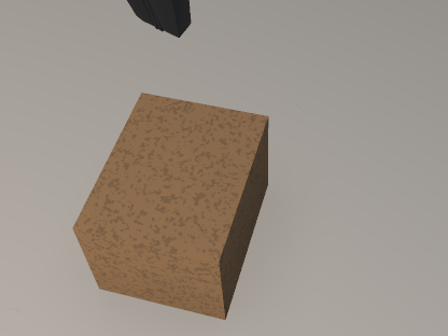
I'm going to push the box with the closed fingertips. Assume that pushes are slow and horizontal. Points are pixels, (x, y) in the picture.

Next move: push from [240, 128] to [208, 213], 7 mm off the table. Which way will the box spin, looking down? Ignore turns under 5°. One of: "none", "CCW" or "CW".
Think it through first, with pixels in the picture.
In the picture, it goes mostly down.
The center of mass is at [182, 203]. Projected to the push's height, it's at [186, 226].
The push's line passes right of the center of mass.
Pushing down, right of the center of mass, turns it clockwise.
Answer: CW
